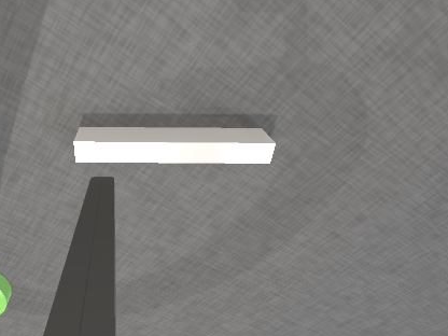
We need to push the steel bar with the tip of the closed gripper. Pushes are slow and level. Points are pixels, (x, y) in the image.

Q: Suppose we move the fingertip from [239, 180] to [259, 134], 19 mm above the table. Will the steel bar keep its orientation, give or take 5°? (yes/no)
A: no
